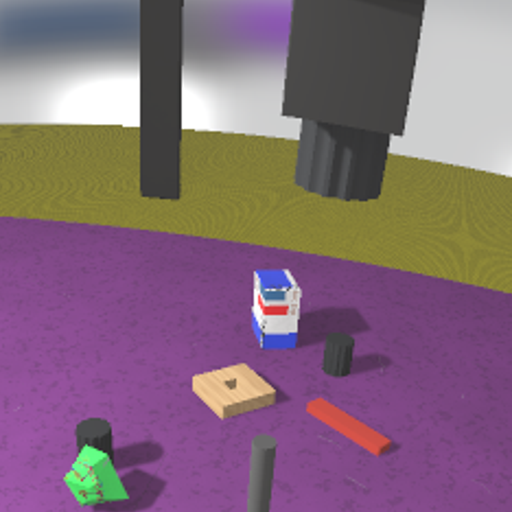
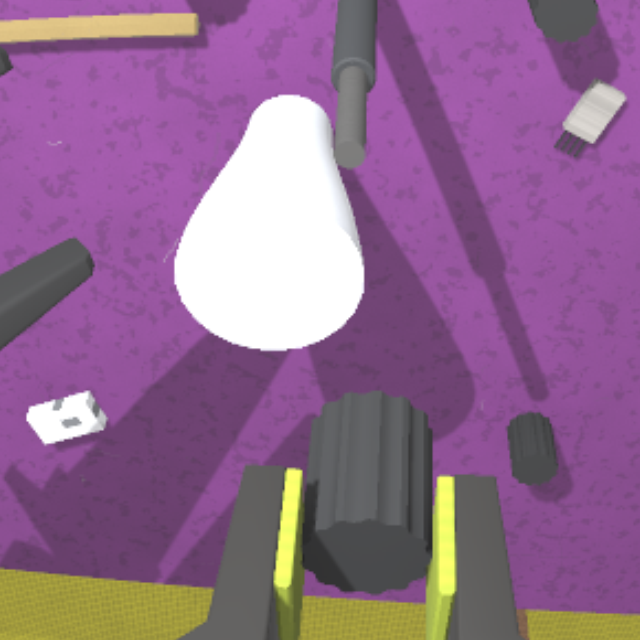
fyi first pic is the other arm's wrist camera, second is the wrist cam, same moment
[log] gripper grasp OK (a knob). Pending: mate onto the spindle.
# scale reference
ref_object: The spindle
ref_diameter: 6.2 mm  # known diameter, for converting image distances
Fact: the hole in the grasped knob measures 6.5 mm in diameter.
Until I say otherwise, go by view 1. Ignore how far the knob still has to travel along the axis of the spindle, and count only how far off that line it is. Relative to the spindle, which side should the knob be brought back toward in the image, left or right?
Left
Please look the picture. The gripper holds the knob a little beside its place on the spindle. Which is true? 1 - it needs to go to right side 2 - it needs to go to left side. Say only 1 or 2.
2
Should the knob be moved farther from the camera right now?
No
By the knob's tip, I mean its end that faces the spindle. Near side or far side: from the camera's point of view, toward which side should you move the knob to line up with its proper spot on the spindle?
Near side
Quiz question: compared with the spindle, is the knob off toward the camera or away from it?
Away from it
